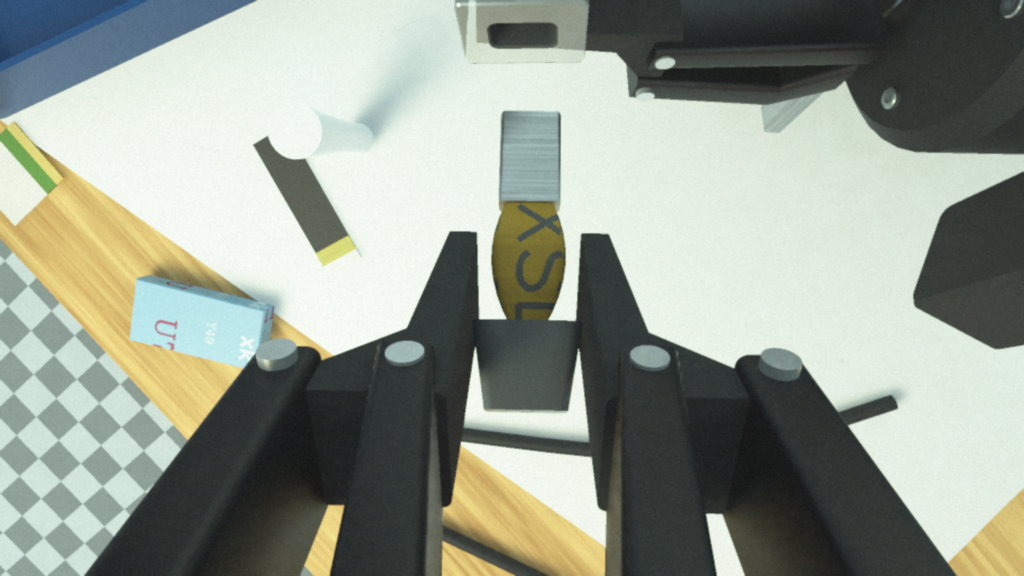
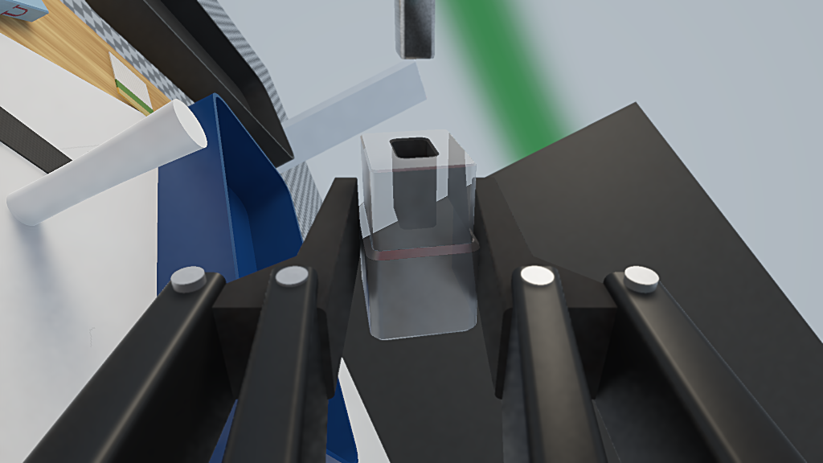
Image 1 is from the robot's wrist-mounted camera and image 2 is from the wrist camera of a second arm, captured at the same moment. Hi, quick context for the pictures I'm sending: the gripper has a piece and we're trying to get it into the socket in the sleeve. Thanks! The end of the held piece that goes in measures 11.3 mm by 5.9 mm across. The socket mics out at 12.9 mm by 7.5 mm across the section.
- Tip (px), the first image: (530, 117)
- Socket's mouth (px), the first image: (522, 36)
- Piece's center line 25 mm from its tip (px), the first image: (528, 243)
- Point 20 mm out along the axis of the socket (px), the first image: (521, 129)
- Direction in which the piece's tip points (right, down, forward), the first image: [0.02, -0.97, 0.23]
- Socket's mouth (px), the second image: (413, 147)
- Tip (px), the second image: (414, 55)
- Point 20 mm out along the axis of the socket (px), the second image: (412, 39)
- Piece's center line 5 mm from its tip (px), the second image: (414, 25)
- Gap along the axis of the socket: 17.6 mm
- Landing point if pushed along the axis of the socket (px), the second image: (415, 149)
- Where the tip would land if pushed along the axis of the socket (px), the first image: (532, 35)
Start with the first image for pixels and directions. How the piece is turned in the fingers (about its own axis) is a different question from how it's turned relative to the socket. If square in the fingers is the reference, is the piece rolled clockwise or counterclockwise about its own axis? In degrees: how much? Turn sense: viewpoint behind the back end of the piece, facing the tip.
0°
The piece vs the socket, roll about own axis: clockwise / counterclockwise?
Clockwise
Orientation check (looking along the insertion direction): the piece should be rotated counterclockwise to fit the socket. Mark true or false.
True
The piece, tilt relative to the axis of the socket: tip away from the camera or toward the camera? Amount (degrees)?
0°
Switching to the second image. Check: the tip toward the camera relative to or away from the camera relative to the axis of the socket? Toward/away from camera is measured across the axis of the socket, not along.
Toward
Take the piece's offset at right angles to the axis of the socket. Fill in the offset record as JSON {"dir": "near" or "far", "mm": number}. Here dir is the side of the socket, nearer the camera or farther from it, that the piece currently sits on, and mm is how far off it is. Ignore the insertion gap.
{"dir": "near", "mm": 1.8}
